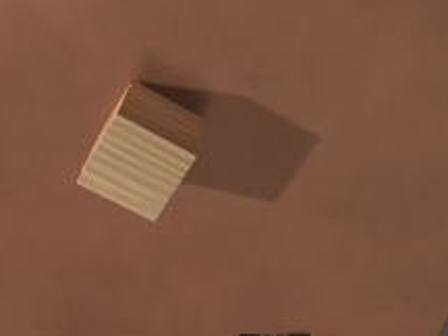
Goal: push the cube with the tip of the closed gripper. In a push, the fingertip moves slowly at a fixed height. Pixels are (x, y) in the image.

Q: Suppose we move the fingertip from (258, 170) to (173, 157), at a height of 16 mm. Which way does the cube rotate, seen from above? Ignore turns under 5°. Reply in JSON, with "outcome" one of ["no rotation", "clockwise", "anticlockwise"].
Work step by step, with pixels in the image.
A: In the image, it goes mostly left.
The center of mass is at (142, 149).
The push's line passes through the center of mass.
Pushing left, through the center of mass, slides it with almost no turn.
Answer: {"outcome": "no rotation"}
